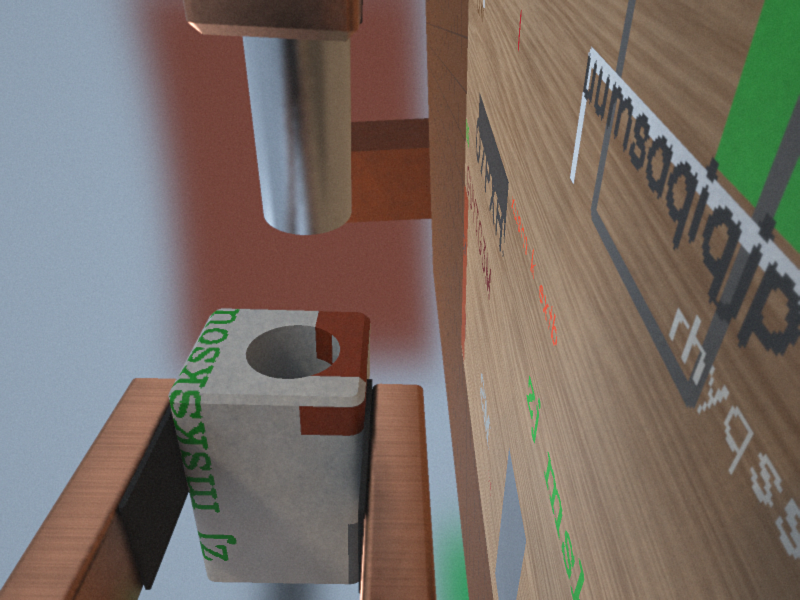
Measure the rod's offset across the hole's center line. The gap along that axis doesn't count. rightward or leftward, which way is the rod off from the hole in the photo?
rightward

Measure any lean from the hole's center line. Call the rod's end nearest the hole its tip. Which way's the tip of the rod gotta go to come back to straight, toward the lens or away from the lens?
Toward

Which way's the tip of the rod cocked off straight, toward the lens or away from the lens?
Away

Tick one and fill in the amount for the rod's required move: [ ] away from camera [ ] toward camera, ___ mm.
Toward camera, 12 mm

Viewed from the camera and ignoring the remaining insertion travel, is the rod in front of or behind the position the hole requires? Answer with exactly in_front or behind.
behind
